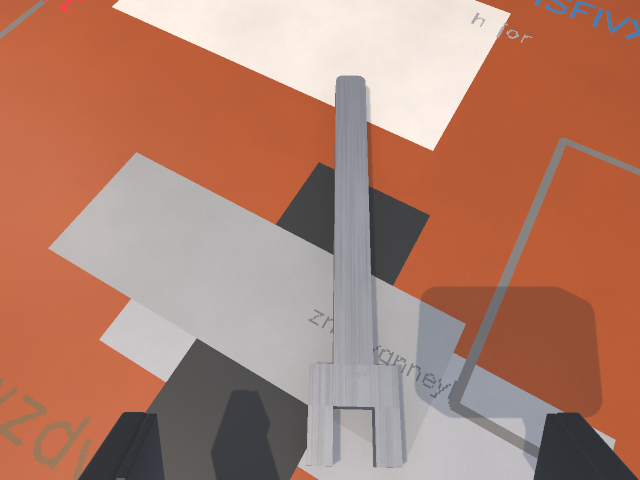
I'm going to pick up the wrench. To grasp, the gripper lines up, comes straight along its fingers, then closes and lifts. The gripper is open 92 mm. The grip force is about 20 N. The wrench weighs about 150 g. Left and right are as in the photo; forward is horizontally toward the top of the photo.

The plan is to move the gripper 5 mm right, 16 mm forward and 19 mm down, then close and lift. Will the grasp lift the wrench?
No.

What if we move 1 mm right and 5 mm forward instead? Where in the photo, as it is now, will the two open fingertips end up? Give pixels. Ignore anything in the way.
(170, 428) and (539, 428)

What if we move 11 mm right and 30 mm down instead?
(227, 454) and (531, 453)
